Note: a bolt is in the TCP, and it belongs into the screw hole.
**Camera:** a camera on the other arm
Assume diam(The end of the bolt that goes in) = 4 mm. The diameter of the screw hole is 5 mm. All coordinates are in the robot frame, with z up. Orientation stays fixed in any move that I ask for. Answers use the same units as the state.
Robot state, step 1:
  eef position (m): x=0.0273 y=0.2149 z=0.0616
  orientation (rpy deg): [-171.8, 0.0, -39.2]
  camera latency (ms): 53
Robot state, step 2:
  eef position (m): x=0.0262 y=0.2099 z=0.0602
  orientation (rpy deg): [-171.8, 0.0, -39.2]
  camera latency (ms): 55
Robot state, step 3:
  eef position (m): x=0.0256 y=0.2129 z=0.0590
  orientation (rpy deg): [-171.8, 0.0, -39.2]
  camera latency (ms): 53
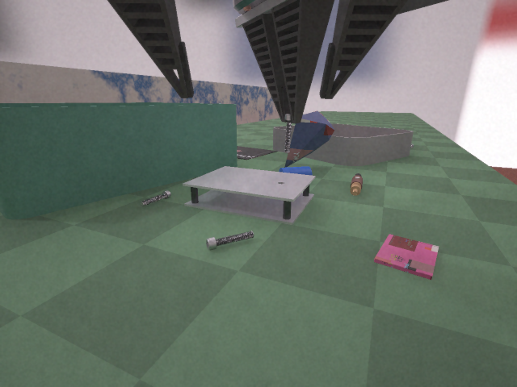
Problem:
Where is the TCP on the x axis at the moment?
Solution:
0.0256
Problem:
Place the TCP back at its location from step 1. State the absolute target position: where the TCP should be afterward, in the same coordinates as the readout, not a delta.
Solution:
x=0.0273 y=0.2149 z=0.0616
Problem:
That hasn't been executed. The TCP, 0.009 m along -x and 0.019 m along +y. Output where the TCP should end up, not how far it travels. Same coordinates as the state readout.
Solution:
x=0.0166 y=0.2319 z=0.0590
